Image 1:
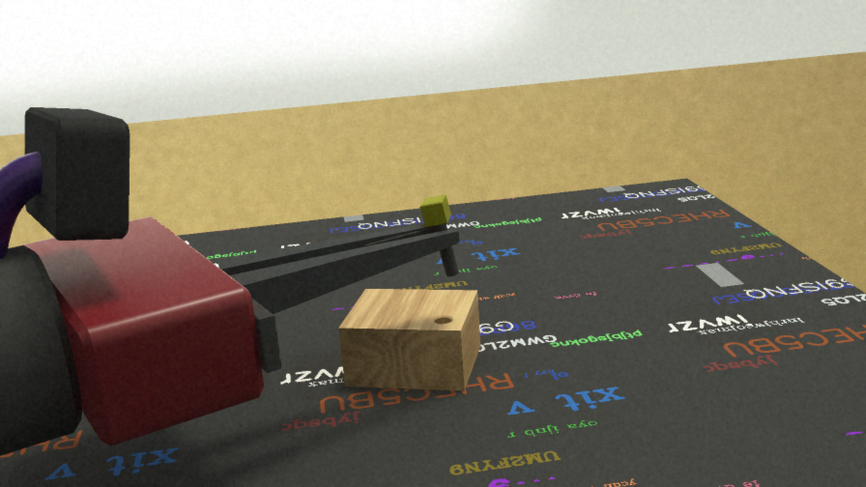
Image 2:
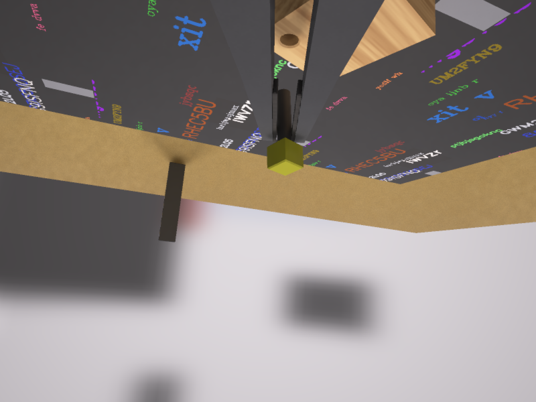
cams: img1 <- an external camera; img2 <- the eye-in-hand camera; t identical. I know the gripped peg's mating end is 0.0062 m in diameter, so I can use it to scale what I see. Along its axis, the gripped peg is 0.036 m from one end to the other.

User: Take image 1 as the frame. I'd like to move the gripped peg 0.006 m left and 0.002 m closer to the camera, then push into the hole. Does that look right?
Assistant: No. Swing the gripped peg's back end 10 deg right, pivoting on its tip. Then make that move, and push it straight in.
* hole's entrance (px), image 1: [443, 319]
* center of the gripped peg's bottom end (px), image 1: [452, 273]
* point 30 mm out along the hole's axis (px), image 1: [438, 257]
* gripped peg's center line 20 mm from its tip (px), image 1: [441, 233]
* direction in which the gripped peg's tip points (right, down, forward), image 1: [0.25, 0.91, 0.33]
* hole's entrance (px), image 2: [289, 41]
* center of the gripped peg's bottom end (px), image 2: [283, 93]
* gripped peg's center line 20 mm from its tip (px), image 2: [284, 133]
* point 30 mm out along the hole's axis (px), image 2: [284, 106]
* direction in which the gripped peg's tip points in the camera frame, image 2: [-0.01, -0.94, 0.35]
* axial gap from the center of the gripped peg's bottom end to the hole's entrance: 0.021 m
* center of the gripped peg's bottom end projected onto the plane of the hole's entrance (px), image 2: [286, 50]
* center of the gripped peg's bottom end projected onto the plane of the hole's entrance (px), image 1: [455, 316]
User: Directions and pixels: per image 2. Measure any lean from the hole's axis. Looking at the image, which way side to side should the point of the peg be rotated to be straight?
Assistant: Right
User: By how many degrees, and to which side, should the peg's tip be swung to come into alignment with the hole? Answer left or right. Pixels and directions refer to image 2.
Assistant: 5 degrees, right
